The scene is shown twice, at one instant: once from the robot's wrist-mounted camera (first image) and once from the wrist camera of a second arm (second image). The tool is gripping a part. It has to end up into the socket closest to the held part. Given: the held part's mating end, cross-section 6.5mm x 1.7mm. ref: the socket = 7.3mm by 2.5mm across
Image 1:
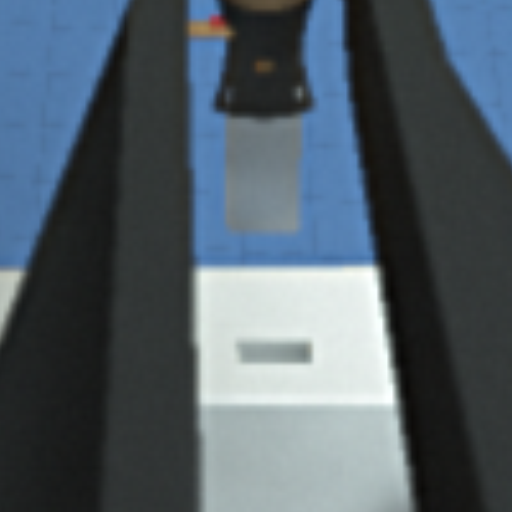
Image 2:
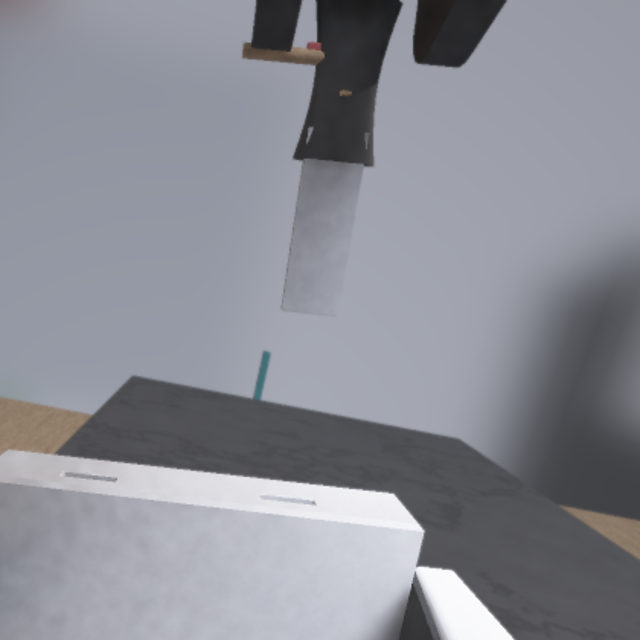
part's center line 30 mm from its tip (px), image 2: x=357, y=8
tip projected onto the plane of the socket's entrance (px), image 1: x=260, y=380
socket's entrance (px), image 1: x=273, y=352
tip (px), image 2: x=308, y=313
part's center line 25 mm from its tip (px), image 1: x=264, y=31
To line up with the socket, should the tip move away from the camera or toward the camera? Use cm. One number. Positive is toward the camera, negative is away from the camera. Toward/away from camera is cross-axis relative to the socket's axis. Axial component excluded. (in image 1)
-0.32
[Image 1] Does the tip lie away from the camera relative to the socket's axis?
no
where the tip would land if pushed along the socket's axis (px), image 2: x=278, y=504
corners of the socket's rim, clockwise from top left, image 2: x=259, y=493, x=313, y=499, x=315, y=505, x=260, y=498
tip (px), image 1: x=262, y=224
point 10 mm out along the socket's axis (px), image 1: x=275, y=288
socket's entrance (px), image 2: x=287, y=499
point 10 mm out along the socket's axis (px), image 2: x=299, y=424
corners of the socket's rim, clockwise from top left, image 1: x=236, y=340, x=310, y=340, x=311, y=363, x=237, y=363
